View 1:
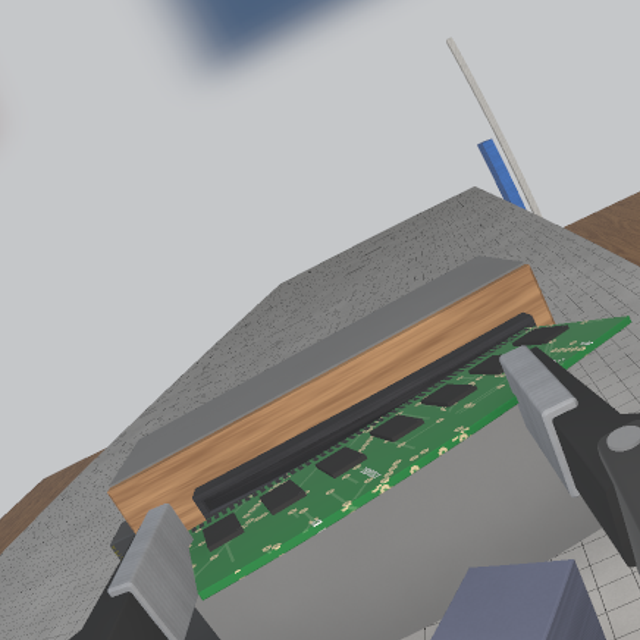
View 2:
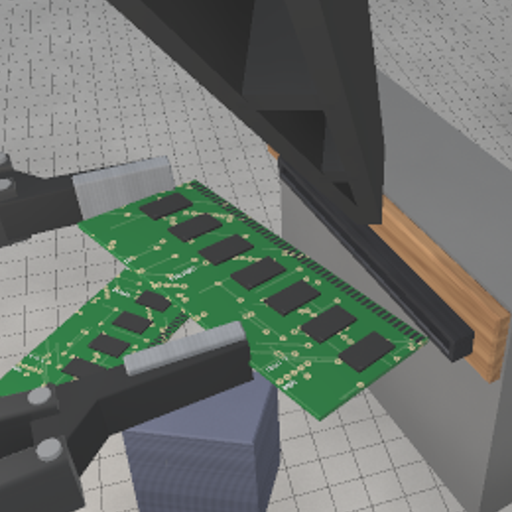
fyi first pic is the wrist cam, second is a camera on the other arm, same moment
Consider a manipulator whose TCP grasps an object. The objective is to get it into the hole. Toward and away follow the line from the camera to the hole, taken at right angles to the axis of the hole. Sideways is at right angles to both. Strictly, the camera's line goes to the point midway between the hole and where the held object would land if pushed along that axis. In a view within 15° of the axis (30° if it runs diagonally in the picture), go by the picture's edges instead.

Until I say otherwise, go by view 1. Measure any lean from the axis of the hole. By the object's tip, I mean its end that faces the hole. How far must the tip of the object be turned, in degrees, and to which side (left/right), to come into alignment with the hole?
15 degrees, right

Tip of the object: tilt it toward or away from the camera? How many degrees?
Toward, 7°

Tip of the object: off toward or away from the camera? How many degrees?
Away, 7°

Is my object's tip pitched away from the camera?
Yes.

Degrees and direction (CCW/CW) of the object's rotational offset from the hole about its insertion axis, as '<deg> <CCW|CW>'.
2 CW

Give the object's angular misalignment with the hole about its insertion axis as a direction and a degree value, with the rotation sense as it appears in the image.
clockwise 2 deg

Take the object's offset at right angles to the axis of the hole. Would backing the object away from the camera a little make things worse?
No
